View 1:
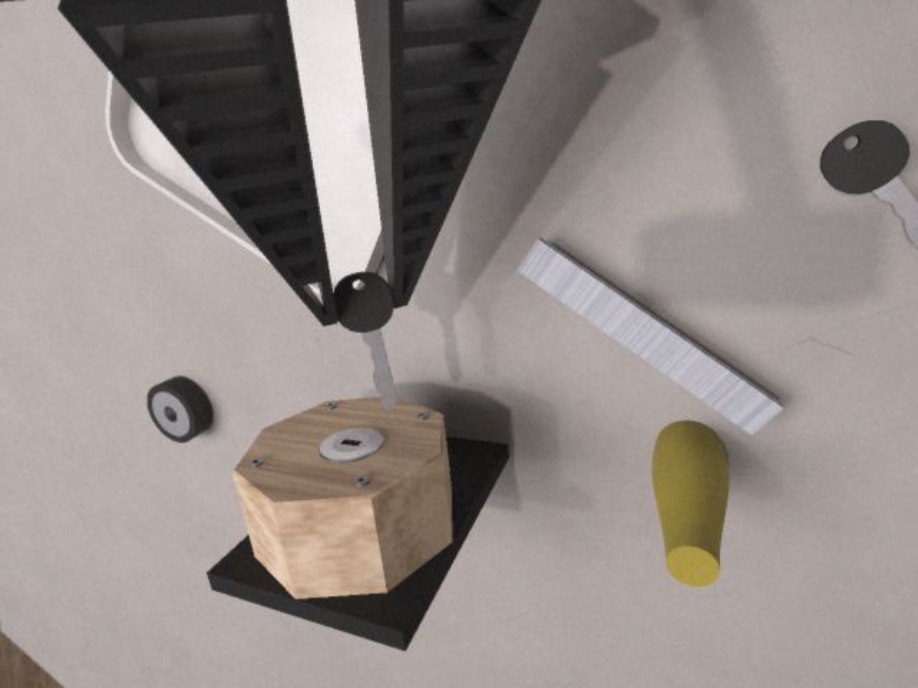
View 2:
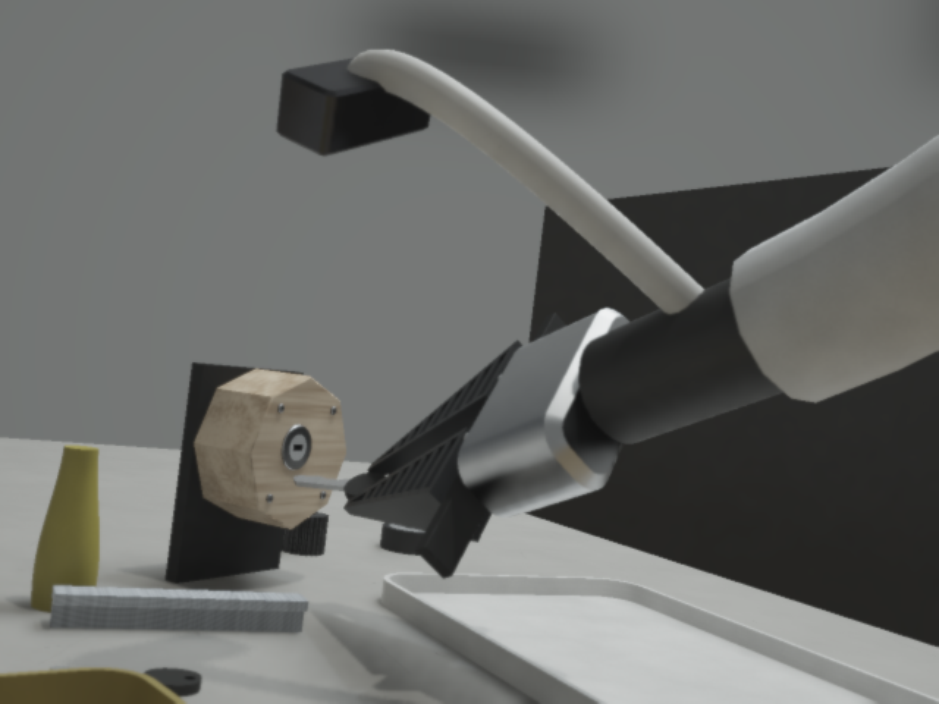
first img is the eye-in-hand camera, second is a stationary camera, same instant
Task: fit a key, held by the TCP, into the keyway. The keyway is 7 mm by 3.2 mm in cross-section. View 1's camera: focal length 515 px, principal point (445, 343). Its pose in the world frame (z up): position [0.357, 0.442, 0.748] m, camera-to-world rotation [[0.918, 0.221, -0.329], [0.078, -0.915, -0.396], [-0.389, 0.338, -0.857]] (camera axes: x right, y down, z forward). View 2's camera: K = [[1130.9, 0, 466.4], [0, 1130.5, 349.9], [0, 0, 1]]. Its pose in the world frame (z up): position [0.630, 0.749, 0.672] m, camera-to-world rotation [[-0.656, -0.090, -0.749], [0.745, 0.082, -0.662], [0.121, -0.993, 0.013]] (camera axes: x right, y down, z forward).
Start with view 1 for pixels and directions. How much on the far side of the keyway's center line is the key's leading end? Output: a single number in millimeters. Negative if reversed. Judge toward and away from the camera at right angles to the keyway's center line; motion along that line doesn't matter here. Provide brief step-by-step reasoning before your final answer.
View 1: tip at (389, 407), keyway at (351, 442)
View 2: tip at (294, 479), keyway at (297, 447)
Let g be the gap along the axis, d the offset away from view 1's camera, and s the offset to the right in view 1
s ≈ 14.7 mm
In view 1 it looks 8.9 mm out along the axis: 0.88 g + 0.47 d - 0.02 s = 8.9
In view 2 it looks 14.7 mm across the axis (down is positive): 0.75 d + 0.66 s = 14.7
Solving: g = 6.9 mm, d = 6.7 mm
Answer: 6.7

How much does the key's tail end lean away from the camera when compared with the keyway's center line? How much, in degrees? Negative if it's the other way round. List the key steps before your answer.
If it were straight, the key would be seen about 65° from end-on
It's seen about 64° from end-on
Its tail end leans 65 - 64 = 1° closer to the camera, so its tip points farther from the camera
Answer: -1

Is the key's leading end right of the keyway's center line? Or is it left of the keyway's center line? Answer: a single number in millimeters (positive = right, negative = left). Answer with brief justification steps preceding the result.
Tip at (389, 407), keyway at (351, 442)
Gap along the axis ≈ 7.0 mm
Pushed straight in, it lands at (392, 425)
Its miss has a component of 43.5 px right
Scale that way ≈ 2.97 px/mm
Offset = 43.5 / 2.97 = 14.6 mm
Answer: 14.6
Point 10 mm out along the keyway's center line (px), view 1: (346, 415)
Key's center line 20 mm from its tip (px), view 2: (331, 483)
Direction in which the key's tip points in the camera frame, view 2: [-0.89, -0.04, 0.45]
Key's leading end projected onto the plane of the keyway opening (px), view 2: (283, 477)

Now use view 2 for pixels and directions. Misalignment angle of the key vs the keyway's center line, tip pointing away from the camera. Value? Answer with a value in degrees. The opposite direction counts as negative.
-3

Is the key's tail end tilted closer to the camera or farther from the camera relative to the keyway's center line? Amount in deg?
3° farther

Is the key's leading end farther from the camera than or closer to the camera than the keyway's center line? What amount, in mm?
6.4 mm closer

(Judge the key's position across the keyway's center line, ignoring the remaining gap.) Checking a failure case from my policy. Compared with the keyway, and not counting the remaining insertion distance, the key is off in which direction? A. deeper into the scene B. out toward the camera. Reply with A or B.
B
